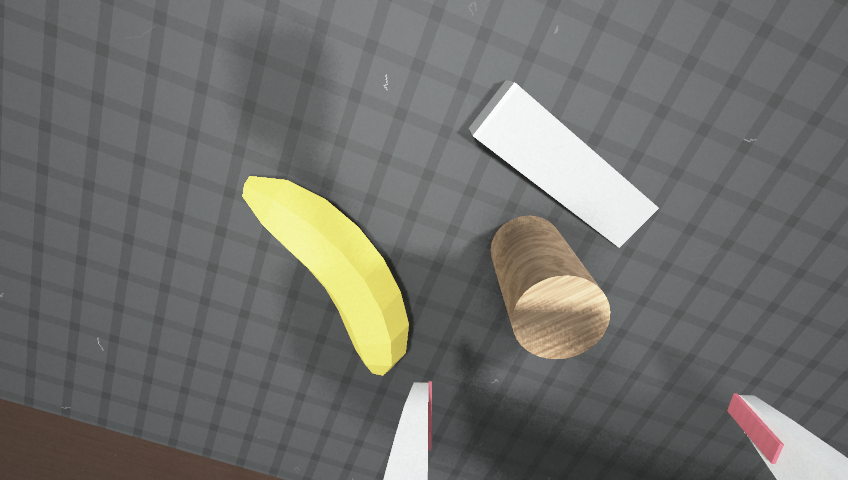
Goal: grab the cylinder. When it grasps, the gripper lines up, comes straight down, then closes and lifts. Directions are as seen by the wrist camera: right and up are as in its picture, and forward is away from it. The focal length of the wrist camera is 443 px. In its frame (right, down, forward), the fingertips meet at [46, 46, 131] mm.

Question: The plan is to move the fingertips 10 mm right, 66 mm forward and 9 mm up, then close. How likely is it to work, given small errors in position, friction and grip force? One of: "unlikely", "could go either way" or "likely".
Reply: unlikely

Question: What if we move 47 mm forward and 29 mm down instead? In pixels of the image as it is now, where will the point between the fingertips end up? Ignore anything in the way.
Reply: [539, 426]

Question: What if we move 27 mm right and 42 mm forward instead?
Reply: [612, 358]
